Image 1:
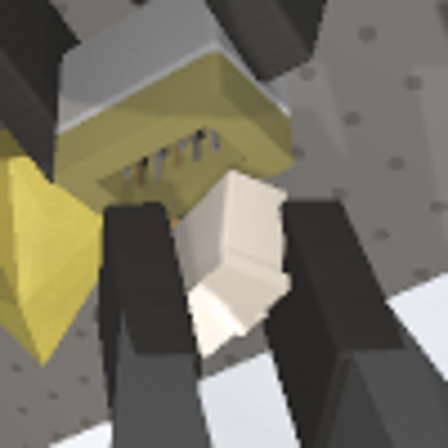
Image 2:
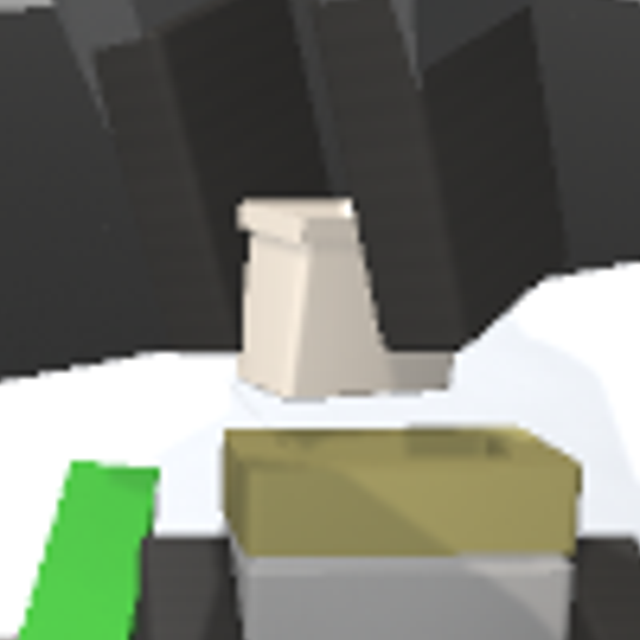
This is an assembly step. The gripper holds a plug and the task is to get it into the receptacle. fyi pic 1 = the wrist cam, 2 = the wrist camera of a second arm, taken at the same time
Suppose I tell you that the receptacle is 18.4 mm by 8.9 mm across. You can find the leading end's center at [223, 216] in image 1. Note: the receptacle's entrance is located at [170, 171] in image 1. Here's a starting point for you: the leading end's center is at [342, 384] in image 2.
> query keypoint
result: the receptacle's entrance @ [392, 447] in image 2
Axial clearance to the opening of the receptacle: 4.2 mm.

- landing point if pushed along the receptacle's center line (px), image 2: [340, 430]
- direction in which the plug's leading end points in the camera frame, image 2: [-0.07, 0.93, 0.36]
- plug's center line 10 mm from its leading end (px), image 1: [217, 279]
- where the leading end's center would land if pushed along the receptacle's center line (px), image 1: [222, 191]
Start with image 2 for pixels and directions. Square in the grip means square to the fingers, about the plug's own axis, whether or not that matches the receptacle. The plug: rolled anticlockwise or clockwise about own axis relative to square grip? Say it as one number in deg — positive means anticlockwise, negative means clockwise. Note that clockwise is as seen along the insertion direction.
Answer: -20.5
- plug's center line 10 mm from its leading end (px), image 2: [358, 271]
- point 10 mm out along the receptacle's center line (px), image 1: [170, 233]
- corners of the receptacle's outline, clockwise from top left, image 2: [275, 438], [486, 435], [517, 456], [293, 459]
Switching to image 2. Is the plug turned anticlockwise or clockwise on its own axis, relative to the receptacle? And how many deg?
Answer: 25.8° anticlockwise
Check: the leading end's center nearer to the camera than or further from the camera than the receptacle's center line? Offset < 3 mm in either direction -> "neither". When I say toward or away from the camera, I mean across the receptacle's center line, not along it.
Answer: further
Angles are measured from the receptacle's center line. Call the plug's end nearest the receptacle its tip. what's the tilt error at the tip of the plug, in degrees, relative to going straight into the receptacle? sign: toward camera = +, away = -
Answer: -3.9°
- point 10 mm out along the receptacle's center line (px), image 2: [399, 328]
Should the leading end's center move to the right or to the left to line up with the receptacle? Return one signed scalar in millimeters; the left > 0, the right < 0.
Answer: -4.5
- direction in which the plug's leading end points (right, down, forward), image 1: [0.20, -0.81, 0.55]
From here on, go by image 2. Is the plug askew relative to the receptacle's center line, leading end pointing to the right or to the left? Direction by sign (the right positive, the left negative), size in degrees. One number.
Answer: -5.4
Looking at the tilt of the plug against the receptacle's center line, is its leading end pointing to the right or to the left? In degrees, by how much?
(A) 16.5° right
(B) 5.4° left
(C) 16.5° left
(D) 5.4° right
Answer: B
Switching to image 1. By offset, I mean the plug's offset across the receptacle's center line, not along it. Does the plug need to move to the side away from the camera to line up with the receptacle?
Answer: No
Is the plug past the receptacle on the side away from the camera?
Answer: Yes
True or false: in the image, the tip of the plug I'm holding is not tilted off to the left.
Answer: True
